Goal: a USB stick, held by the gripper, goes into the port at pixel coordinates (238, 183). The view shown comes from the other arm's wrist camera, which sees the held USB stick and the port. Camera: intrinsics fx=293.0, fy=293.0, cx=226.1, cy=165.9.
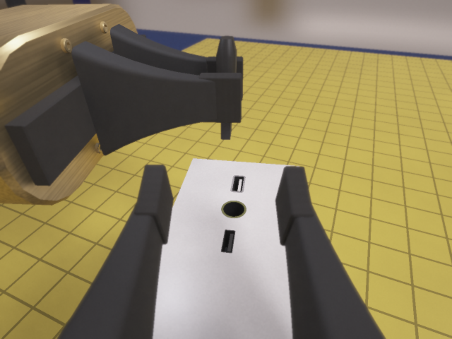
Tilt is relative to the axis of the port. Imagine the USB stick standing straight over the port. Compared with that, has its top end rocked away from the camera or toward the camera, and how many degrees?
Away from the camera, 5 degrees.
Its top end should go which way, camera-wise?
Toward the camera.
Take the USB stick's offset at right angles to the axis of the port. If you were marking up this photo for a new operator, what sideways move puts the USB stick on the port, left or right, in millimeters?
Right, 6.0 mm
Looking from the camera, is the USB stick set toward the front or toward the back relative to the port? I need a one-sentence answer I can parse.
It is set toward the back.
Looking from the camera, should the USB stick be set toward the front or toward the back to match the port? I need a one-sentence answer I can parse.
It should be set toward the front.
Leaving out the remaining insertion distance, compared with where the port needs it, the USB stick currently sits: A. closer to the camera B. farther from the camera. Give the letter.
B
